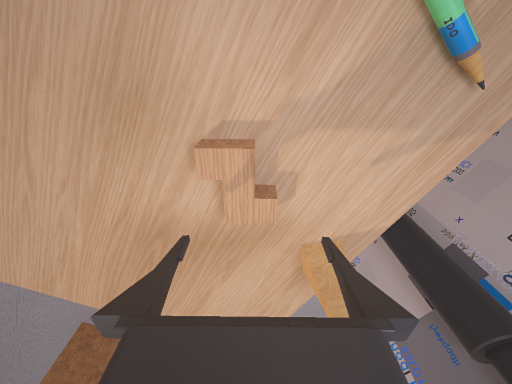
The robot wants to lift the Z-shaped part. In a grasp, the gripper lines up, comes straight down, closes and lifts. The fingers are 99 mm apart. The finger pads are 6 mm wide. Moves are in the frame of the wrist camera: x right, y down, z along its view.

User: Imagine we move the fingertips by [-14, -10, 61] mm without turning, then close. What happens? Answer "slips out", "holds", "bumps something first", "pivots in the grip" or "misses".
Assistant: misses

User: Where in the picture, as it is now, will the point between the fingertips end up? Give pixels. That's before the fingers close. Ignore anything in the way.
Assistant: [242, 215]

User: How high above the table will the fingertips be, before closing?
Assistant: 5 mm

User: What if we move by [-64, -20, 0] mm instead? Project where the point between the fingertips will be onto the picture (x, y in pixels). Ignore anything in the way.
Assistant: [170, 211]

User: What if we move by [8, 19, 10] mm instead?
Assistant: [266, 258]
